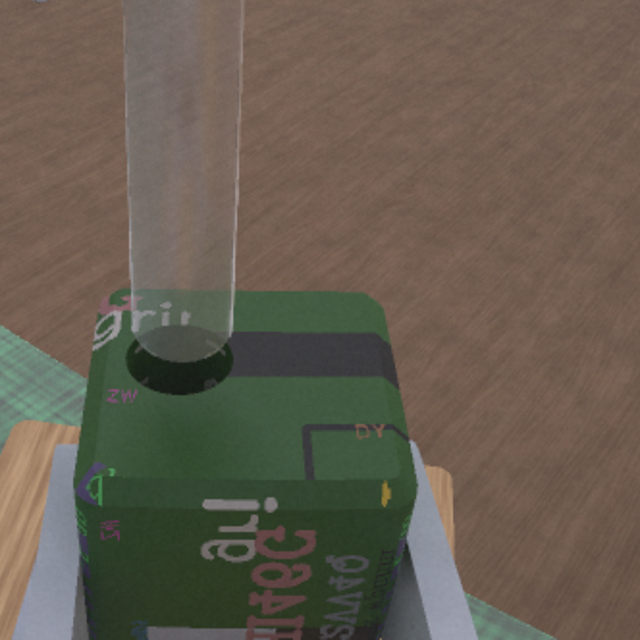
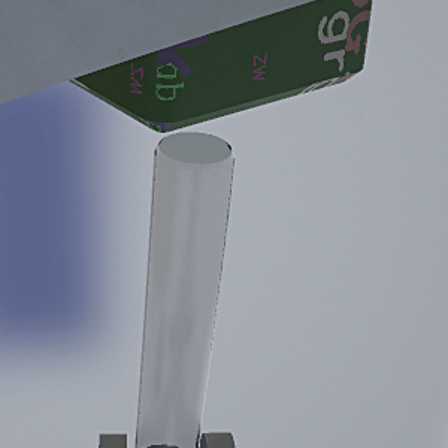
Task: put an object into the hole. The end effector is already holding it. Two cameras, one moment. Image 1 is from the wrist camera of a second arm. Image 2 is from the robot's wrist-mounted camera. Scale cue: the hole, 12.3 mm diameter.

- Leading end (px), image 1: (182, 332)
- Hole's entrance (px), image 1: (179, 358)
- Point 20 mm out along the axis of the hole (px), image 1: (180, 212)
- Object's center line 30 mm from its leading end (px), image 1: (183, 75)
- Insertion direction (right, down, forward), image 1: [0.00, 0.88, 0.48]
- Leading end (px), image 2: (195, 147)
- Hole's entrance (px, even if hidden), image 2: (234, 78)
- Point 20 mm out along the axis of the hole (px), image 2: (221, 213)
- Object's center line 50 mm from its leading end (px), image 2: (168, 426)
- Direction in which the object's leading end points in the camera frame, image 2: [0.02, -0.88, -0.48]
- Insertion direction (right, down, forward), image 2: [0.01, -0.88, -0.48]
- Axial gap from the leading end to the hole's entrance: 9 mm
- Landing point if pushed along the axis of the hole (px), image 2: (199, 85)
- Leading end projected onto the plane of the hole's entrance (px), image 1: (181, 391)

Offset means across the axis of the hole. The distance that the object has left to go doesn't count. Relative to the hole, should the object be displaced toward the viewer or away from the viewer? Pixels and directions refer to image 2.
Away from the viewer

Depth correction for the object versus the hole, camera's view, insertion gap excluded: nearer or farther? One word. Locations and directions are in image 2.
farther

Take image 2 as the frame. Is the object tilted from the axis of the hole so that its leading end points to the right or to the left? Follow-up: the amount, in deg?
Right, 0.4°

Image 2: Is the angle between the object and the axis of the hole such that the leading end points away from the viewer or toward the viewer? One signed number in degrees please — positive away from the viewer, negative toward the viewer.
0.5
